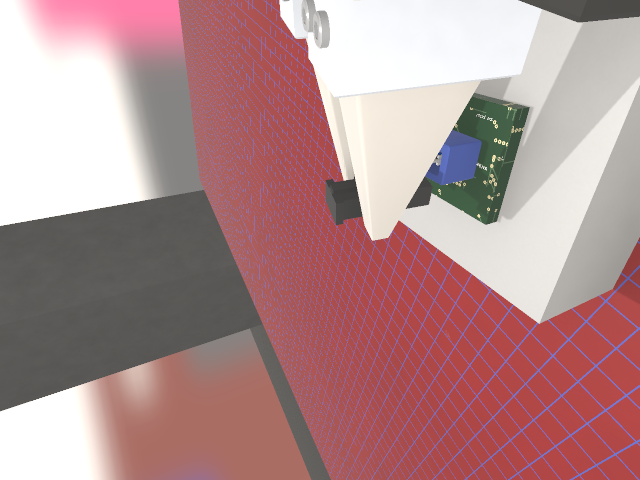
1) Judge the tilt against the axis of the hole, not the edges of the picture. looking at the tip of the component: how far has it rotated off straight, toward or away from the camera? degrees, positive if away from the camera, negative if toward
-14°
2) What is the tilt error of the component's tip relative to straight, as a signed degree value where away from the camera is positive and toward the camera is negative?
-14°
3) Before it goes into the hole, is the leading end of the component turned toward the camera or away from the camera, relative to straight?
toward
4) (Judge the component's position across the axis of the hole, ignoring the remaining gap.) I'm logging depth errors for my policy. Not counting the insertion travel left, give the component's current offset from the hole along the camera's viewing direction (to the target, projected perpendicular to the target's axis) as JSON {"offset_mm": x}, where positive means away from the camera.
{"offset_mm": -0.9}
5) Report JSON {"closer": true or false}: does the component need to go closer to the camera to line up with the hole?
{"closer": false}
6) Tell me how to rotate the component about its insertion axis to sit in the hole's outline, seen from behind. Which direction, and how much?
Counterclockwise, 10 degrees
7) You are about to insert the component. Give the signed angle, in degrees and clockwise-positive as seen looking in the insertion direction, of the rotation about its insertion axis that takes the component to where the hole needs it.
-10°
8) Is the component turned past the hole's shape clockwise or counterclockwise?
clockwise
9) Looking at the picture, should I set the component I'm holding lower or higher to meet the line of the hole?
higher
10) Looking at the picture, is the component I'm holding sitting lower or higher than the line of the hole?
lower
